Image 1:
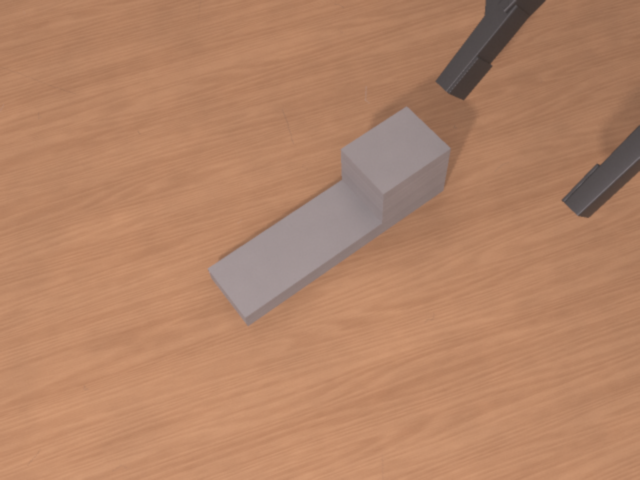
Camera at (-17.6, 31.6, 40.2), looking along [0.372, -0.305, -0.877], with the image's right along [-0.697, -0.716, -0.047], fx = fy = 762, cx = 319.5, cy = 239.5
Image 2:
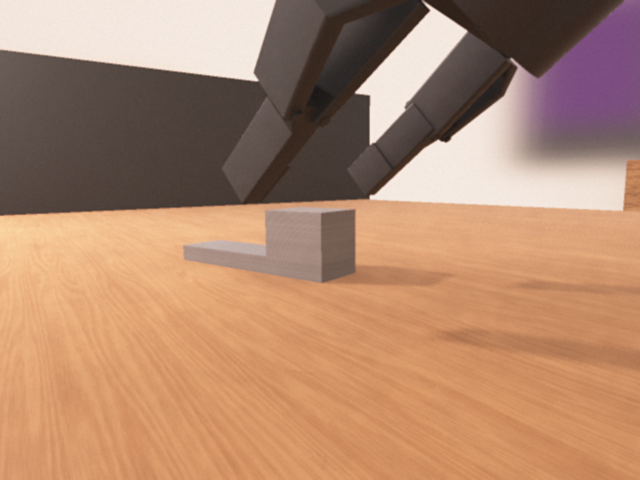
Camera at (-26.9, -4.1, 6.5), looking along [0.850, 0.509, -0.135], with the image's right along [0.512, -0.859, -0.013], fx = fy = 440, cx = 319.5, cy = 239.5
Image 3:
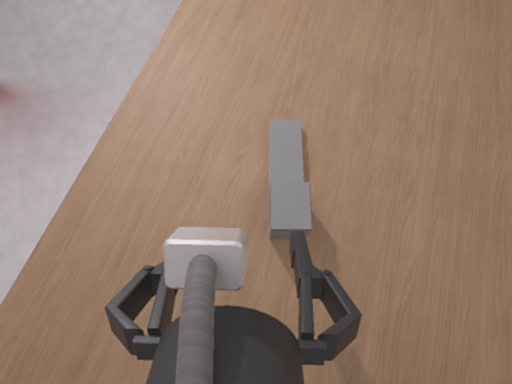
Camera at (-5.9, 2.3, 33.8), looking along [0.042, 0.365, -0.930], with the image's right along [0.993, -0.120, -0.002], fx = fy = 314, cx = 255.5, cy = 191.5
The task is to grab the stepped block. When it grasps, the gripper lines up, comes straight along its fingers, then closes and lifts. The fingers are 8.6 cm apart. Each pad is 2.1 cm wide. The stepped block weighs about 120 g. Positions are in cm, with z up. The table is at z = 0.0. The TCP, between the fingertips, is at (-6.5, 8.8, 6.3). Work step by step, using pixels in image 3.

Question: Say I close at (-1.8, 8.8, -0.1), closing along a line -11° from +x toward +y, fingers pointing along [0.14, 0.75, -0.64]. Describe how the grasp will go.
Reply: Open fingertips: (247, 244) and (326, 249)
Their height above the table: -0.1 cm
Way in: a finger hits the table at (244, 260).
Answer: A finger hits the table on the way in.
